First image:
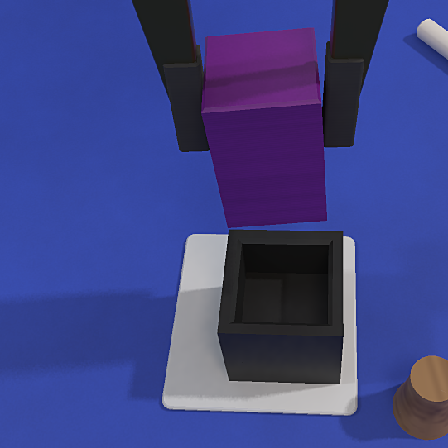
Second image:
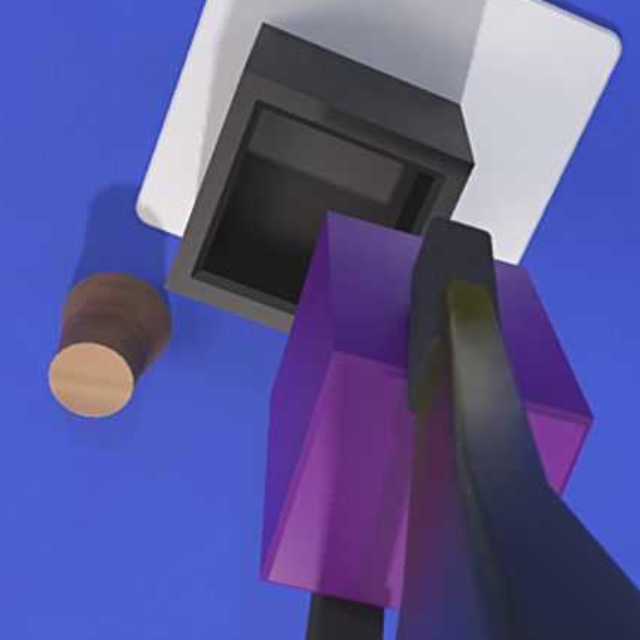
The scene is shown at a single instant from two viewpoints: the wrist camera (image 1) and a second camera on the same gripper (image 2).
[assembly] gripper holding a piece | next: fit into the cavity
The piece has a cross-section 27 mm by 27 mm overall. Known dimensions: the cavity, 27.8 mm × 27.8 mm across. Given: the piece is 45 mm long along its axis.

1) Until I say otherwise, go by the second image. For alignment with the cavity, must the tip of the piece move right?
No
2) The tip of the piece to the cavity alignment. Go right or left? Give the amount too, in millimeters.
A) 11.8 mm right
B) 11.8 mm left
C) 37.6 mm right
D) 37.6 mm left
B
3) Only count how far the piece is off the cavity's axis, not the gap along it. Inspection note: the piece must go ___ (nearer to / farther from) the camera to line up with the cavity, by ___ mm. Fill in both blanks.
Nearer to, 2.8 mm
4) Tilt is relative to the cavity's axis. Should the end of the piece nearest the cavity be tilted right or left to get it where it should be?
right
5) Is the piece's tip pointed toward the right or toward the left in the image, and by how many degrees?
Toward the left, 3°
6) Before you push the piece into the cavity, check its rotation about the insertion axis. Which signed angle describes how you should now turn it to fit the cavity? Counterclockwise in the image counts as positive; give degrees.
-5°
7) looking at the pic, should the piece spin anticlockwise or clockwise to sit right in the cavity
clockwise
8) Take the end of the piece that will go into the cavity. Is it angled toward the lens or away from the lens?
Away from the lens
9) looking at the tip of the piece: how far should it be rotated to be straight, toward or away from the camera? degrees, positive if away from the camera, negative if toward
-2°
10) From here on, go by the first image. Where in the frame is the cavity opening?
(282, 279)
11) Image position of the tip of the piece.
(276, 188)
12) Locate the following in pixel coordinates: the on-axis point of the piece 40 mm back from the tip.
(262, 81)
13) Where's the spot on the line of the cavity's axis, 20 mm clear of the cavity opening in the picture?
(280, 244)
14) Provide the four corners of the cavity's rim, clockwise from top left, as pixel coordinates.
(241, 241), (328, 242), (327, 321), (233, 319)
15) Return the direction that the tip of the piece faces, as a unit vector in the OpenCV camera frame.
[0.08, 0.62, 0.78]
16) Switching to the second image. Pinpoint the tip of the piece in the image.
(395, 329)
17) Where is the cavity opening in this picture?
(316, 227)
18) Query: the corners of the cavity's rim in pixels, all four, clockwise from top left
(262, 110), (435, 180), (366, 334), (200, 273)
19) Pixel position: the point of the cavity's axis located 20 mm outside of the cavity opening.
(310, 276)
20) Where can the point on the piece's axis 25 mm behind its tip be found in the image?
(410, 415)
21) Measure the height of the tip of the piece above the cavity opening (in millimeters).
30.5 mm
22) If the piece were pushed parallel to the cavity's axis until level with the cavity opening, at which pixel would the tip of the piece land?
(392, 247)
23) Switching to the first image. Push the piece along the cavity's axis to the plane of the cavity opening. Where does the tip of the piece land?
(280, 246)
